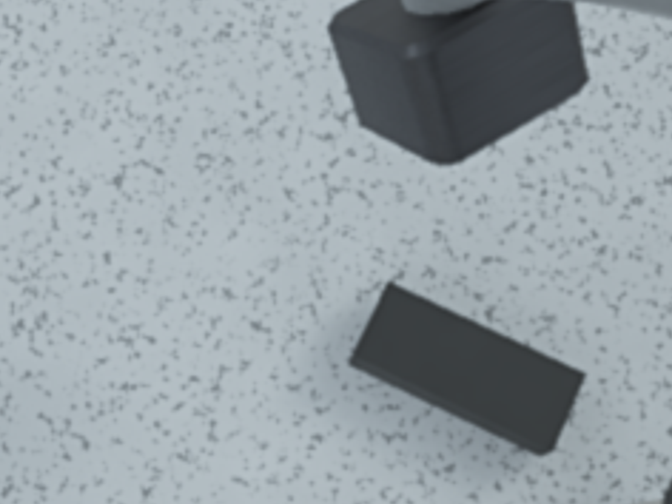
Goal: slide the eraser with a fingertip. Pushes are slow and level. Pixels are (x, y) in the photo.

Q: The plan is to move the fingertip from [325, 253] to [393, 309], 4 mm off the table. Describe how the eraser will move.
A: It slides along with almost no turn.

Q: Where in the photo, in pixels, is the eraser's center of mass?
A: [464, 369]

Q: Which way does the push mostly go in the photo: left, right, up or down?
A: right
